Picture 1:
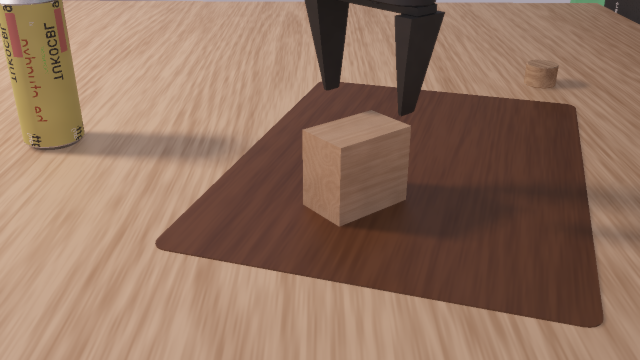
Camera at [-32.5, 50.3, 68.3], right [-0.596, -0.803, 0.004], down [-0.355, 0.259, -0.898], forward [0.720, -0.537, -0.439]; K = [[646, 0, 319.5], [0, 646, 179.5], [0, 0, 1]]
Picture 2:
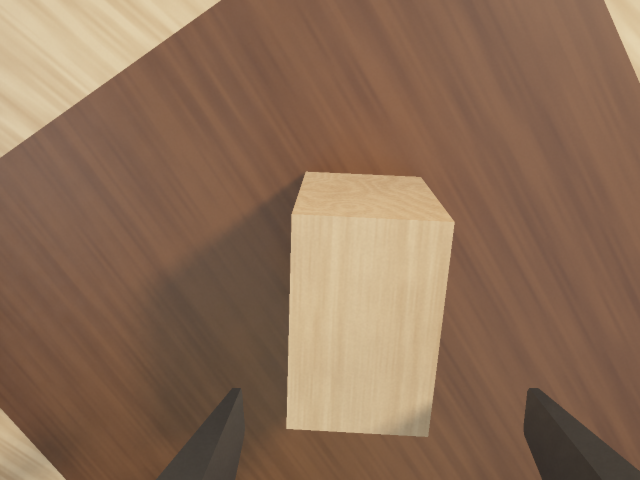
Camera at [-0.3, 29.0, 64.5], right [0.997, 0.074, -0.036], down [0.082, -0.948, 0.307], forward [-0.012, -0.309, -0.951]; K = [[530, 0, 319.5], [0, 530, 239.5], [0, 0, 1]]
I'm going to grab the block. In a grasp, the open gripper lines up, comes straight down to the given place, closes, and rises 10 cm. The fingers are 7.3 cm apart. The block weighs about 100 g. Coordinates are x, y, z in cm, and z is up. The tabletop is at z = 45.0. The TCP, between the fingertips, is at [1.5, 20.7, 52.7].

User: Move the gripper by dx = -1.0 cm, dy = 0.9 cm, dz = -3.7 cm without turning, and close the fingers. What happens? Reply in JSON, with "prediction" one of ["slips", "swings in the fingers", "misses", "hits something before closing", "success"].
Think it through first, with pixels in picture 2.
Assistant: Open fingertips: [234, 313] and [461, 311]
Their height above the table: 4.0 cm
Way in: clear.
The fingers overlap it by 2.1 cm from their tips.
Width at the pads: 4.3 cm
Once gripped, the pads press on it head-on.
Weight: about 100 g
Center of mass: [360, 290], 0.4 cm horizontally from the middle of where it's gripped
The pads can hold that.
Answer: {"prediction": "success"}
